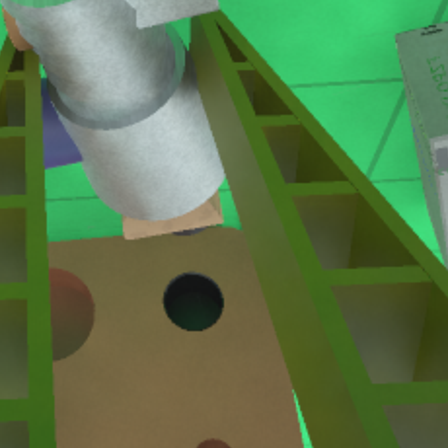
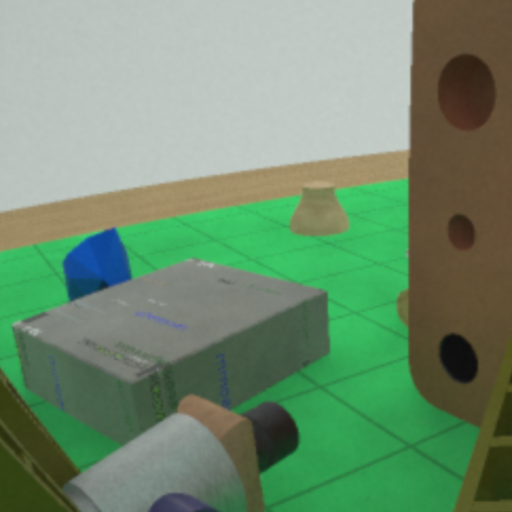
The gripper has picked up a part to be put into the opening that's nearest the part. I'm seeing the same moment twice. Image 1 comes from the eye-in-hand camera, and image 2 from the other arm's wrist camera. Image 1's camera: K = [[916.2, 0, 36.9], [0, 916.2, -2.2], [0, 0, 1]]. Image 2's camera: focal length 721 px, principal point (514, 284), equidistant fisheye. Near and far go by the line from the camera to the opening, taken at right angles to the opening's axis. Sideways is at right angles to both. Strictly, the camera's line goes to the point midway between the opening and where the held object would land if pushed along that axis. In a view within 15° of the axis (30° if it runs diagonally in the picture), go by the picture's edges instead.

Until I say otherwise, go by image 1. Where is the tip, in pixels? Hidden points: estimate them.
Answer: (186, 205)
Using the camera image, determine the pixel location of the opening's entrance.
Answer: (193, 301)
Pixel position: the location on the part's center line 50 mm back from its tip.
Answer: (115, 69)
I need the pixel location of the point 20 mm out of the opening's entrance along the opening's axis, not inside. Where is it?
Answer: (190, 270)
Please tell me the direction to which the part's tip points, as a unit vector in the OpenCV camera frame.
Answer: [0.34, 0.59, 0.74]
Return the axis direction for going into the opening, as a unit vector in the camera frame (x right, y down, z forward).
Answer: [0.16, 0.61, 0.77]
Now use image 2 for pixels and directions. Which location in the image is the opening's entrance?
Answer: (458, 358)
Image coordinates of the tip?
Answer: (279, 427)
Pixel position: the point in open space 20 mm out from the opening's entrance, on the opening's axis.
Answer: (406, 382)
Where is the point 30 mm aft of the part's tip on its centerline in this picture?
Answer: (177, 487)
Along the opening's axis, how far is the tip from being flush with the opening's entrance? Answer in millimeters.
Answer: 59.6 mm
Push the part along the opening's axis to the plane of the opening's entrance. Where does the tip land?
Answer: (457, 350)
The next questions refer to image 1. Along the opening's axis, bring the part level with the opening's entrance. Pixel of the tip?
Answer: (195, 311)
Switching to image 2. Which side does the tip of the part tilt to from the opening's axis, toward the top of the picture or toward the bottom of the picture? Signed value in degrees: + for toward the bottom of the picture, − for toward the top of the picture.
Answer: -6
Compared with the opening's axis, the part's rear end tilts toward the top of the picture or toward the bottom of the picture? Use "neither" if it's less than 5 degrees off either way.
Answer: Down
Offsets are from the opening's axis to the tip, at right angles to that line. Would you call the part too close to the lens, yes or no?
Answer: Yes
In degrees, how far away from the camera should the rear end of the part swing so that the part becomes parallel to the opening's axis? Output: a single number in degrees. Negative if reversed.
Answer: 8
